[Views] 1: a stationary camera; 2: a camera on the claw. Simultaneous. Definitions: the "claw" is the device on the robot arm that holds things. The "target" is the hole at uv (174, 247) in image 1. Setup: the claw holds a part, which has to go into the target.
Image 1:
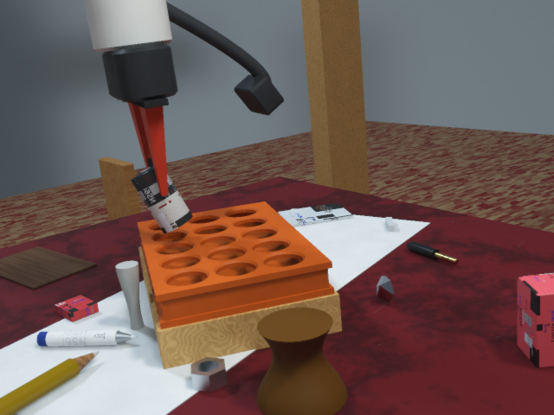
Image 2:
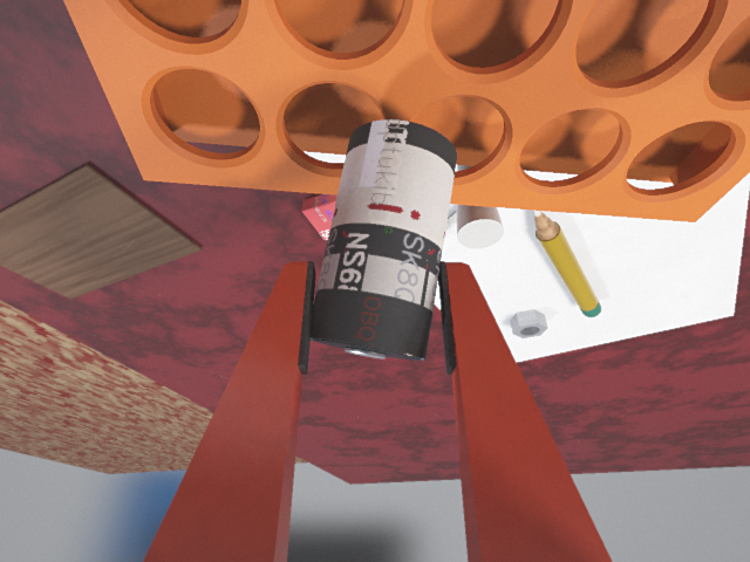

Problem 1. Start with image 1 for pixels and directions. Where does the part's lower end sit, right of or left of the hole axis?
Right

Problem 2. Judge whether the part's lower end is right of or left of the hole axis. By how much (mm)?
Right, 6.5 mm

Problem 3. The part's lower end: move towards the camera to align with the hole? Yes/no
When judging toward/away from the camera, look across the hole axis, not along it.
Yes

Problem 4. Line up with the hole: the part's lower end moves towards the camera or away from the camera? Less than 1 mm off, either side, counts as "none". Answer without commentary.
Towards

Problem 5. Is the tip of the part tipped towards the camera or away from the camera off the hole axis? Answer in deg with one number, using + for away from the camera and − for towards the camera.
-7

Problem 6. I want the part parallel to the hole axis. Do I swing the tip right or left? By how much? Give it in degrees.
Left, 23°

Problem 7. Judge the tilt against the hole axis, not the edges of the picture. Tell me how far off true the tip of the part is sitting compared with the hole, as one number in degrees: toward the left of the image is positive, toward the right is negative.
-23°
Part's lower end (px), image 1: [178, 224]
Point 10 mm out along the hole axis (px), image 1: [173, 237]
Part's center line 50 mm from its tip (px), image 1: [151, 181]
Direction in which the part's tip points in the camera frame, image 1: [0.49, 0.85, 0.20]
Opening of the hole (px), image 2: [455, 145]
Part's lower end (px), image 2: [402, 151]
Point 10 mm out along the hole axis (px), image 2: [458, 165]
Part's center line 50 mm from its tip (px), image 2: [372, 311]
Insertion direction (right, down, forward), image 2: [0.00, -0.83, 0.56]
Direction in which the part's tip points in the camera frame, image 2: [0.18, -0.96, 0.21]
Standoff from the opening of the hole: 15.5 mm
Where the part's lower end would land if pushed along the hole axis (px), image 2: [400, 119]
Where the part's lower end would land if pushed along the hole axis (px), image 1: [180, 239]

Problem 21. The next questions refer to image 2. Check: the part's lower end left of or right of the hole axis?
Left

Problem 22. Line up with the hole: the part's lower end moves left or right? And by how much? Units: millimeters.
Right, 16.9 mm

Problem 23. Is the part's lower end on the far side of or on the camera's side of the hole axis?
Camera's side
